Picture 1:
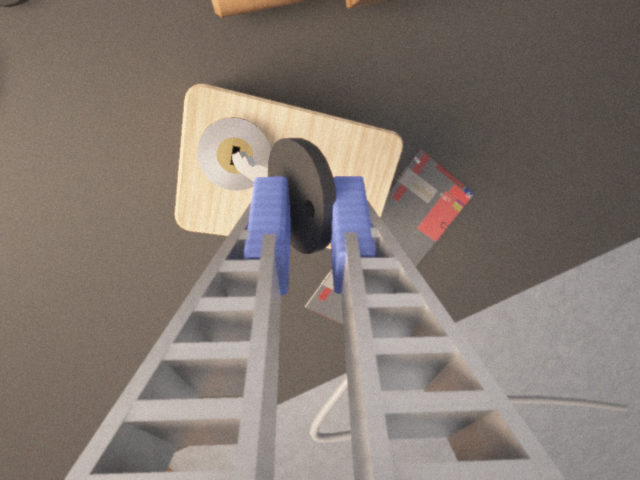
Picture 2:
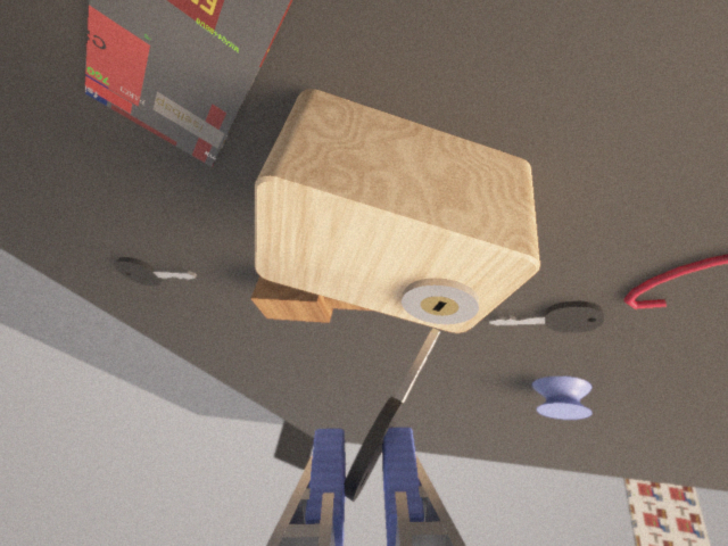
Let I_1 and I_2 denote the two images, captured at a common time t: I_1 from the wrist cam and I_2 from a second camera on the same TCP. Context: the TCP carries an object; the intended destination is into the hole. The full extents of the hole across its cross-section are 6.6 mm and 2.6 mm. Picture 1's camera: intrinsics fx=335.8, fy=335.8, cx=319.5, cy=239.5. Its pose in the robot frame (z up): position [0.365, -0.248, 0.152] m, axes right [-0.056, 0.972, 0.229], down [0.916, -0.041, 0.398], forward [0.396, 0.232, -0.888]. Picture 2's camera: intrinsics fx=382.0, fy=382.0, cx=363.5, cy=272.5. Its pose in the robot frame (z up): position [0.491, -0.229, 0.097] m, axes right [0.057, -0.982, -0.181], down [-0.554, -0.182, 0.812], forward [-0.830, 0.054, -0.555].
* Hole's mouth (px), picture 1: [235, 155]
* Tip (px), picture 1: [236, 157]
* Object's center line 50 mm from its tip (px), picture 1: [324, 212]
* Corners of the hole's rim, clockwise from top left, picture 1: [232, 145], [240, 146], [237, 166], [230, 164]
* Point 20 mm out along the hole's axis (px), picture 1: [235, 168]
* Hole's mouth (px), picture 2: [439, 306]
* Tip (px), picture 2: [436, 331]
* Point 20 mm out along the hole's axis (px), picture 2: [434, 365]
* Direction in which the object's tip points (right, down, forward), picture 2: [0.50, -0.67, 0.55]
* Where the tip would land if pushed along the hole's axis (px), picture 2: [438, 307]
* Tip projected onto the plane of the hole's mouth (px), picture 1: [235, 152]
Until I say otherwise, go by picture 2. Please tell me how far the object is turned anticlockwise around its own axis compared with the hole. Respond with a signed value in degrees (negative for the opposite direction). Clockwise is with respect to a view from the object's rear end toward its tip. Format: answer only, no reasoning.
14
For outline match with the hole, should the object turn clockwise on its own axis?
Yes
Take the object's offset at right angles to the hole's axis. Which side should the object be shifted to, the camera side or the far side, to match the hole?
The camera side, 1 mm.
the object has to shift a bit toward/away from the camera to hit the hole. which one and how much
toward, 1 mm
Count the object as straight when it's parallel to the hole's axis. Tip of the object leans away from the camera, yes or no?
Yes
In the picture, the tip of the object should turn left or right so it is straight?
left
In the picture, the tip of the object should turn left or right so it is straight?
left
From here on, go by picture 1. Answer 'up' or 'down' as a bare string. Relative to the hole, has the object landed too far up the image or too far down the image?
up
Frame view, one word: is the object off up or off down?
up
